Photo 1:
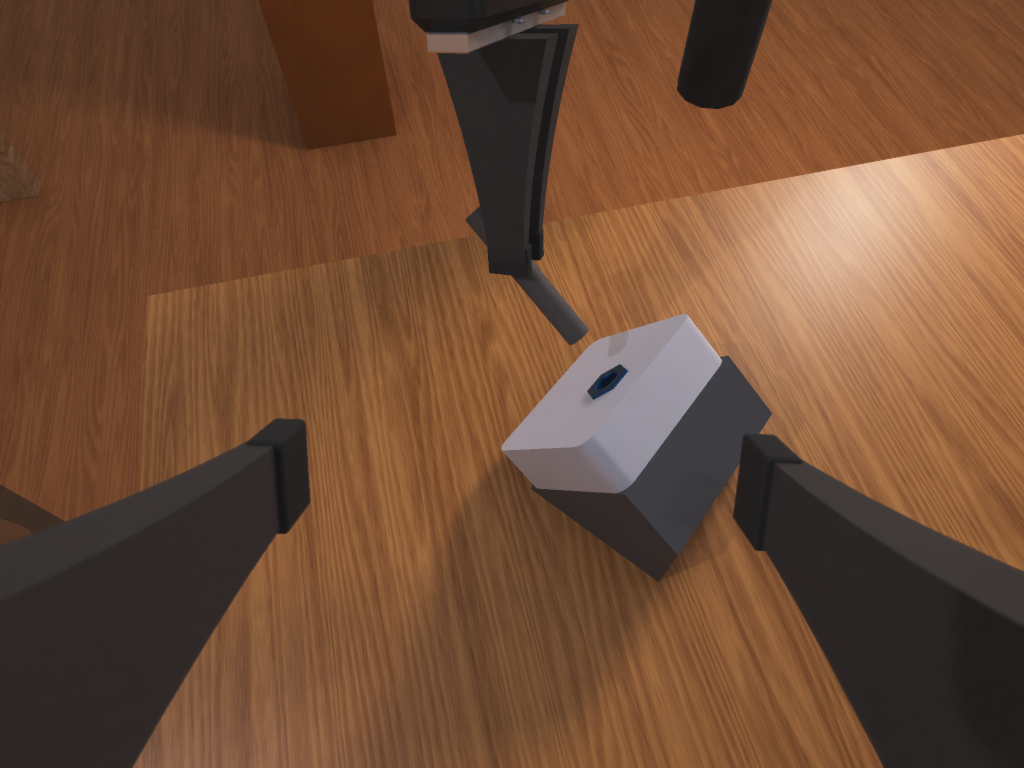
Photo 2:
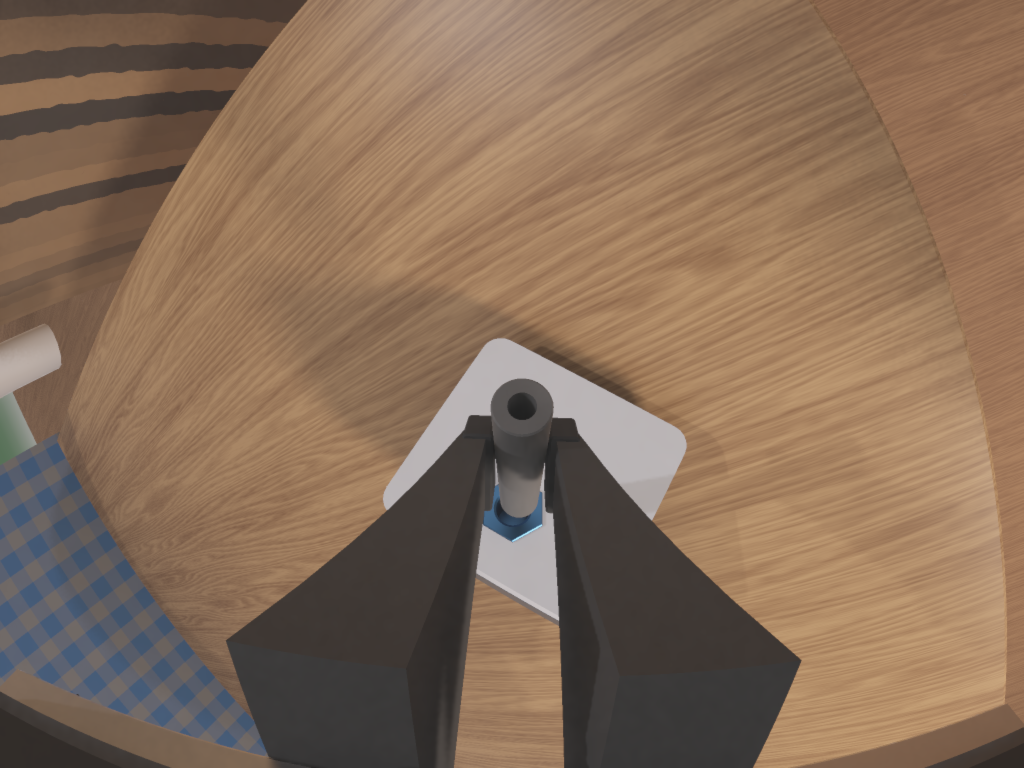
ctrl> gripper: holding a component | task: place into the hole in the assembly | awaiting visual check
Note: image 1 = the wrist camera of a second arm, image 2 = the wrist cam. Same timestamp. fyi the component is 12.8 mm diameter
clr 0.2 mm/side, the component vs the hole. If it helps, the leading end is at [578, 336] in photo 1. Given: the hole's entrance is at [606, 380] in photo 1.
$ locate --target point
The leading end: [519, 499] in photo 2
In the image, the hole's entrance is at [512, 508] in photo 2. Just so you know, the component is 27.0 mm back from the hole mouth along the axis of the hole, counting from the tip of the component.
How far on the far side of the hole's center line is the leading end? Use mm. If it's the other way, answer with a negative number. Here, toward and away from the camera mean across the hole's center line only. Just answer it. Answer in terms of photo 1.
0.7
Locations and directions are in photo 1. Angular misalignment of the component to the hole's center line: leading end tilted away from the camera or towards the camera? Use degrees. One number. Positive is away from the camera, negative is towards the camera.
0
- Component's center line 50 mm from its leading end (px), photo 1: [515, 260]
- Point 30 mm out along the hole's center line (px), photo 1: [570, 336]
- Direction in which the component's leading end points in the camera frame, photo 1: [0.64, 0.73, 0.24]
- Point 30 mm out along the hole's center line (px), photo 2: [512, 489]
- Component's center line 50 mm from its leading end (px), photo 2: [520, 453]
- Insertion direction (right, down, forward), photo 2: [0.00, 0.43, 0.90]
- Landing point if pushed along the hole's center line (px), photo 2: [518, 515]
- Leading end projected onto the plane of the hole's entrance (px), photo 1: [610, 375]
